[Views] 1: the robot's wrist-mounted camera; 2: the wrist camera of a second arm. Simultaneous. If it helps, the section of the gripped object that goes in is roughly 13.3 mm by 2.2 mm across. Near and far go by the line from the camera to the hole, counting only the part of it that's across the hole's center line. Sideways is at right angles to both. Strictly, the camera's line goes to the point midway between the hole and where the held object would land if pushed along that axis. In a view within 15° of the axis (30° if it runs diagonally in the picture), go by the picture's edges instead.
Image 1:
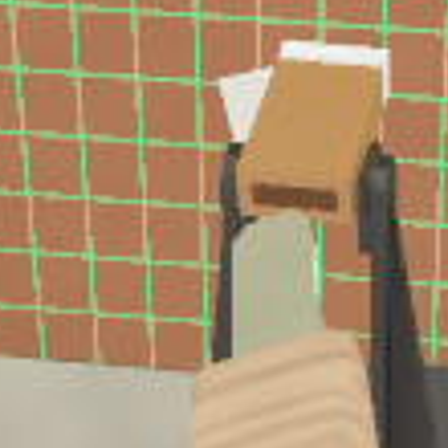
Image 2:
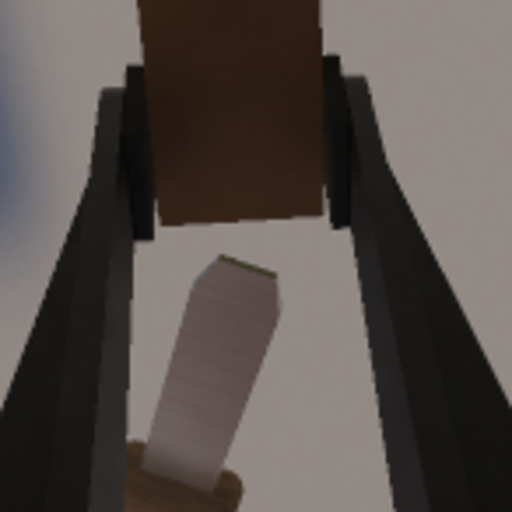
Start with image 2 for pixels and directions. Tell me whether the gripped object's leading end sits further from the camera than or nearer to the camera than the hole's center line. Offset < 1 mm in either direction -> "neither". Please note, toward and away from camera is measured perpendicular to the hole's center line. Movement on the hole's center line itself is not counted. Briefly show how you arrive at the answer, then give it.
Image 2: tip at (248, 266), hole at (241, 200)
Image 1: tip at (272, 219), hole at (294, 197)
Let g be the gap along the axis, d the offset away from image 2's camera, and s the offset to the right in image 2
s ≈ 0.3 mm
In image 2 it looks 9.3 mm out along the axis: 0.82 g - 0.57 d = 9.3
In image 1 it looks 4.7 mm out along the axis: 0.6 g - 0.76 d + 0.26 s = 4.7
Solving: g = 15.8 mm, d = 6.4 mm
Answer: further

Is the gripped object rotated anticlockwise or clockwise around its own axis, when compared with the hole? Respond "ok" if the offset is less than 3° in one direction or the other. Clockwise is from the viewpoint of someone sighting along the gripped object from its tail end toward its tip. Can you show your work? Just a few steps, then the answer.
Across its tip, its midline runs from (219, 256) to (276, 276)
Matched to the hole, that would run from (217, 263) to (278, 269)
So it's rolled about 17° anticlockwise
Answer: anticlockwise

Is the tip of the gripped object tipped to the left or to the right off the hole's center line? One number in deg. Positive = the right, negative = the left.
13

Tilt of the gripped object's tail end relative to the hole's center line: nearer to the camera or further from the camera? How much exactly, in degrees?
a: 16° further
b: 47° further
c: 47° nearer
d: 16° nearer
a
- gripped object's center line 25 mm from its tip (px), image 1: (274, 276)
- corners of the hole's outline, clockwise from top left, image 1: (250, 182), (336, 190), (337, 212), (252, 204)
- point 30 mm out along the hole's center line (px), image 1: (259, 302)
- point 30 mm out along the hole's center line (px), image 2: (251, 374)
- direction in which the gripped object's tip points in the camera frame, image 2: [0.27, -0.67, -0.69]
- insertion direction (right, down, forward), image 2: [0.01, -0.85, -0.53]
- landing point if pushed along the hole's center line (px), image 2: (242, 174)
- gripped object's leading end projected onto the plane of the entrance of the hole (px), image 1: (290, 167)
